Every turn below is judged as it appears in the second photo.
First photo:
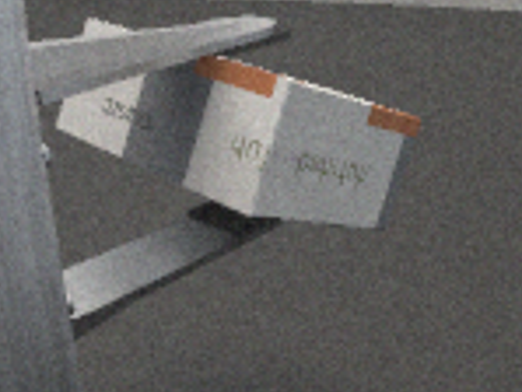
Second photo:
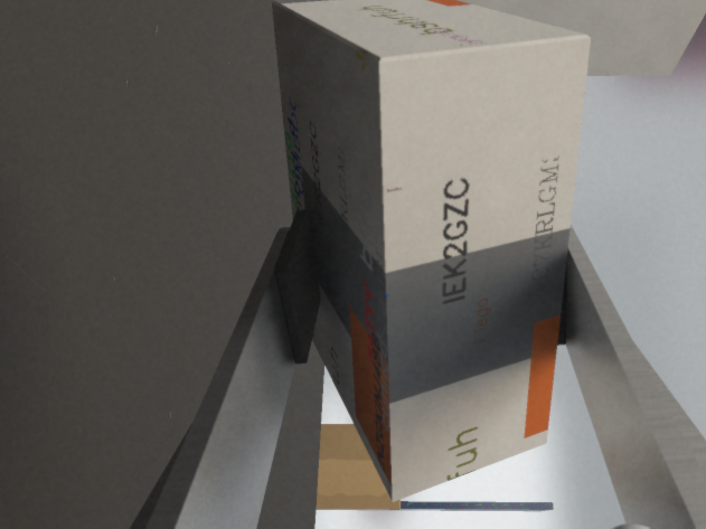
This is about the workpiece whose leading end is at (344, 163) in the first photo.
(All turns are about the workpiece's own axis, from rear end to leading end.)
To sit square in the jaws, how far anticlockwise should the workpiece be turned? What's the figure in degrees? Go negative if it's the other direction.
-24
